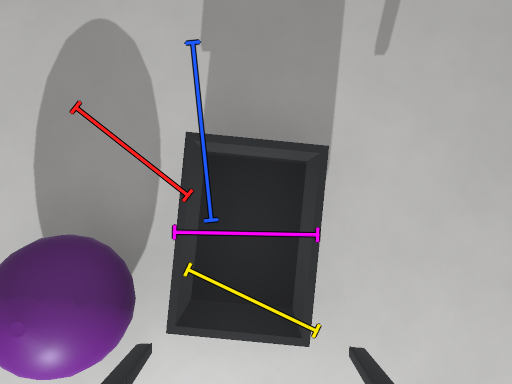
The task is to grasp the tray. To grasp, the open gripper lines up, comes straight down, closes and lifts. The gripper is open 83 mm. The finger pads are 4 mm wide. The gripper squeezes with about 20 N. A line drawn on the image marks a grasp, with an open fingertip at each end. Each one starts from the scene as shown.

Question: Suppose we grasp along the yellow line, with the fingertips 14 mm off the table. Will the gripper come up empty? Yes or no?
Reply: Yes

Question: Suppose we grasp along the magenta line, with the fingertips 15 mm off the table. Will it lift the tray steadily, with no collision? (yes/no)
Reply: yes
